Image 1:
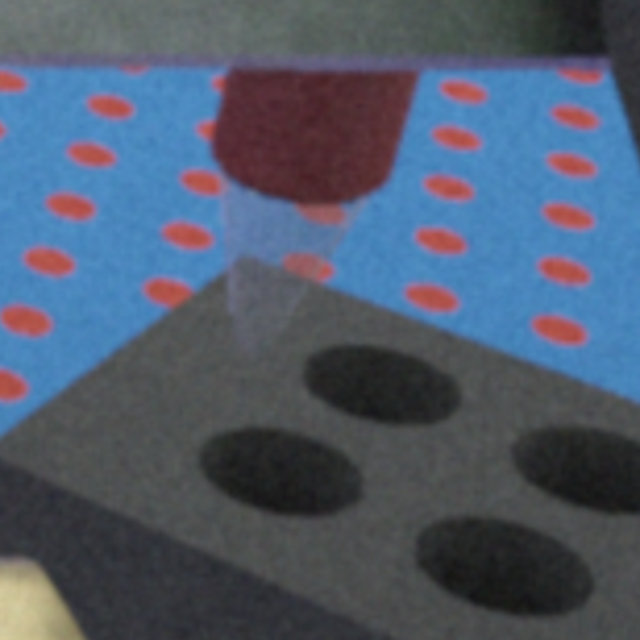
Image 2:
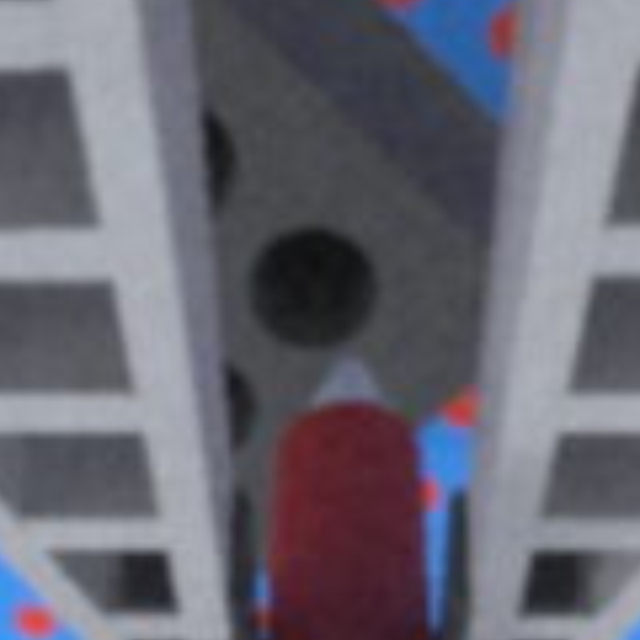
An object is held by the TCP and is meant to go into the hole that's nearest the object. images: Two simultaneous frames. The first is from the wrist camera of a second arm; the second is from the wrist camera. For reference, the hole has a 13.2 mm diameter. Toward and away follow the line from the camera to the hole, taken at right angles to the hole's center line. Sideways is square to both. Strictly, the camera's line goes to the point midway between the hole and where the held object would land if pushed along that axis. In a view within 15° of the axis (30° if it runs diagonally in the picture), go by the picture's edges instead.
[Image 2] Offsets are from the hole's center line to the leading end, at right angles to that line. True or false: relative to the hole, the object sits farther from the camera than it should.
True
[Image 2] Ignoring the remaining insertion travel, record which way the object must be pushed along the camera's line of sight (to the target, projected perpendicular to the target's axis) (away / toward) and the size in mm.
Toward, 3.0 mm
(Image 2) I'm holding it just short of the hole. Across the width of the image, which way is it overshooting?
To the right.
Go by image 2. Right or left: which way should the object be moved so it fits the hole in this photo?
left
